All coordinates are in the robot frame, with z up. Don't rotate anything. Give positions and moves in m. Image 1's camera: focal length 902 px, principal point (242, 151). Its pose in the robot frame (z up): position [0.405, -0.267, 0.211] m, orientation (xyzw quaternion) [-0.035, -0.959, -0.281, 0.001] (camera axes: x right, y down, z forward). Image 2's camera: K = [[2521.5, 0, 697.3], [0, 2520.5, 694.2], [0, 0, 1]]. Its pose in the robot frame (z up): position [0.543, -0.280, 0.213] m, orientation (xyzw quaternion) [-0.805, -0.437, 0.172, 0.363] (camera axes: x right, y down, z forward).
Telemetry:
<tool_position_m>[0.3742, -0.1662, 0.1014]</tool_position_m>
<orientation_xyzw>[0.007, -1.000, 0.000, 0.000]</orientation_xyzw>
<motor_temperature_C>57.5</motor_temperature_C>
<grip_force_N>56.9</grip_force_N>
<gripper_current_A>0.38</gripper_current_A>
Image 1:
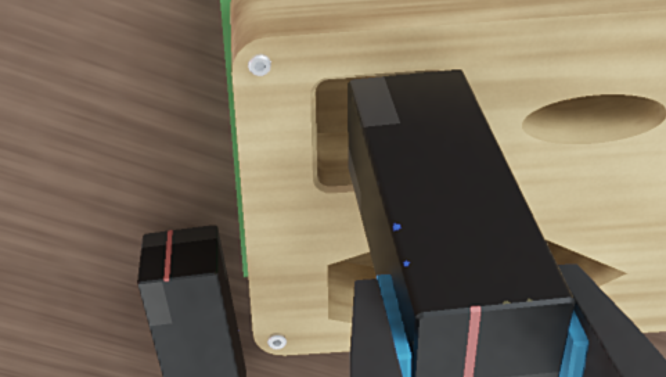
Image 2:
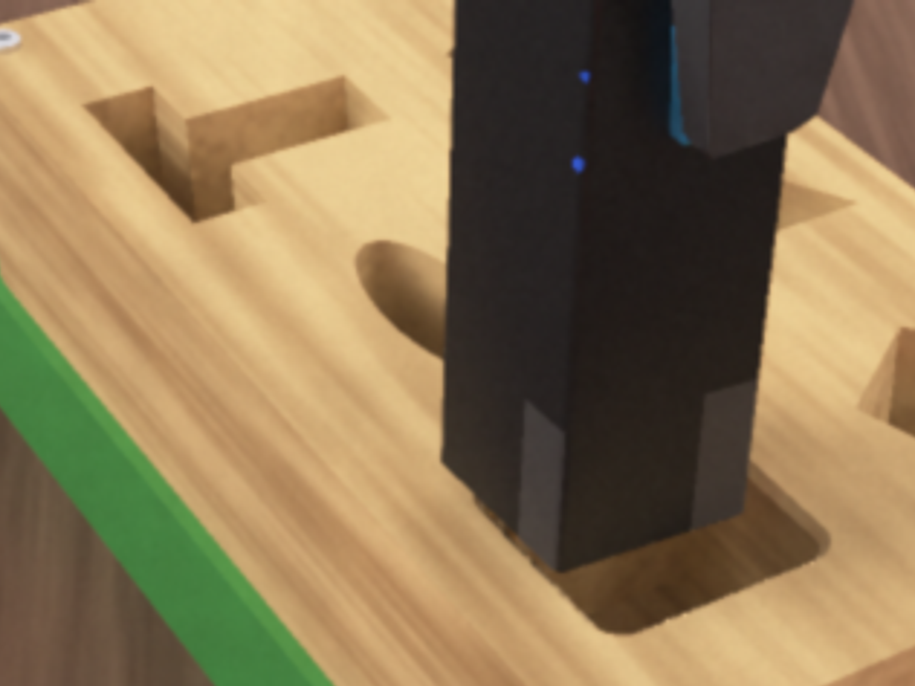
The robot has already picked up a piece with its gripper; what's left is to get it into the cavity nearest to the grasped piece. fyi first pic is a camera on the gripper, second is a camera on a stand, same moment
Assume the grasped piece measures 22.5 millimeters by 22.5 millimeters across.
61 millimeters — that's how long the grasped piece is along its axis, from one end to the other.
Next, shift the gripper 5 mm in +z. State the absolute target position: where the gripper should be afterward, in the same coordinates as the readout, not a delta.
[0.3742, -0.1662, 0.1064]
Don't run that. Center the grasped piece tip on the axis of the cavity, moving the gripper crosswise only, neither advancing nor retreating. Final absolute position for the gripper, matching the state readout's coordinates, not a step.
[0.3784, -0.1617, 0.1014]
